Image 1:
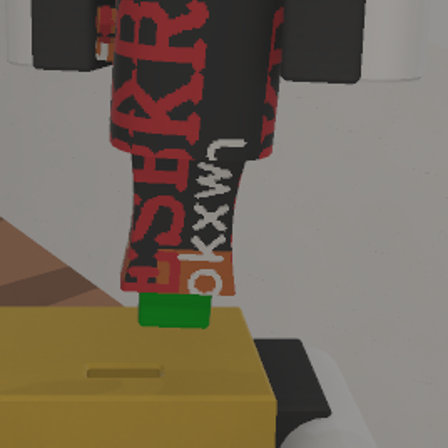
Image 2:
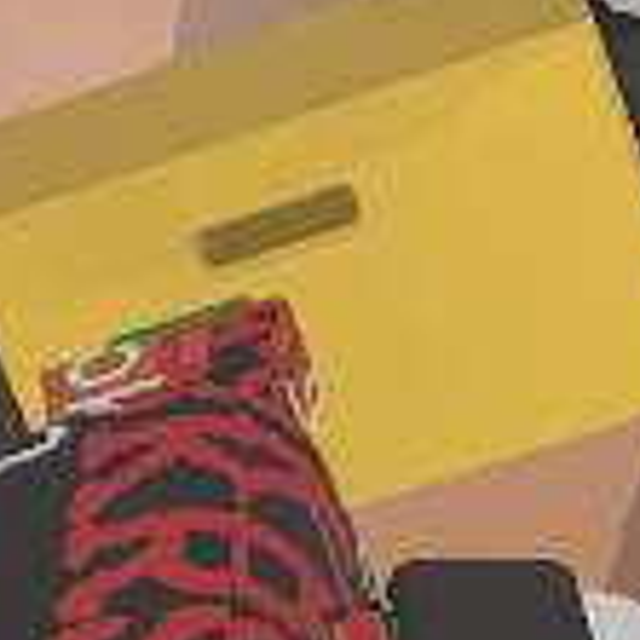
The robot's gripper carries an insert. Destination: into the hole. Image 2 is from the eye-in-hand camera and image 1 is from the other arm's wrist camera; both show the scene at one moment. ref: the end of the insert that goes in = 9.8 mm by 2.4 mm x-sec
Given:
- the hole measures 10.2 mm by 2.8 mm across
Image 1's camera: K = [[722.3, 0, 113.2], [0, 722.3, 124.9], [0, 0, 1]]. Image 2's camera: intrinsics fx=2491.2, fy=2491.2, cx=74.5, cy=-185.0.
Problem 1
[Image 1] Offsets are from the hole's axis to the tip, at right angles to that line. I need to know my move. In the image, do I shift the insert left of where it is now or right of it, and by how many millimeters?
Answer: Left of it, 6.7 mm
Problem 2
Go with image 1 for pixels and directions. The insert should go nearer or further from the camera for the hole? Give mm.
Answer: Nearer, 1.7 mm.
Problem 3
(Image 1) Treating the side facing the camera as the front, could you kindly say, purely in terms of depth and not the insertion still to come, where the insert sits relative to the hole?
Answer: Behind it
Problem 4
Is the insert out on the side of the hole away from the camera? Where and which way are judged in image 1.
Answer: Yes
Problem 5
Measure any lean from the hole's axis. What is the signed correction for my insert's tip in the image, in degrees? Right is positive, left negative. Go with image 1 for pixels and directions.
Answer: 3°
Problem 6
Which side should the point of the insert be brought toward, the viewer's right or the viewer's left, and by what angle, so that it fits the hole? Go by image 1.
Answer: The viewer's right, 3°
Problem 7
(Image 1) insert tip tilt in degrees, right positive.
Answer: -3
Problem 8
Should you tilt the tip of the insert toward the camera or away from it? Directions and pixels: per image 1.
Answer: toward
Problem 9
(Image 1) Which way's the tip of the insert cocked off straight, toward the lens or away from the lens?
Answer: Away
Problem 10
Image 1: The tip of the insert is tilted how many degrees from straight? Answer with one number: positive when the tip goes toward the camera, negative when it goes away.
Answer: -3°
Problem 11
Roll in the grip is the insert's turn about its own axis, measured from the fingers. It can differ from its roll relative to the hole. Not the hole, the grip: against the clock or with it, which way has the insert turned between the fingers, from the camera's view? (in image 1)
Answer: against
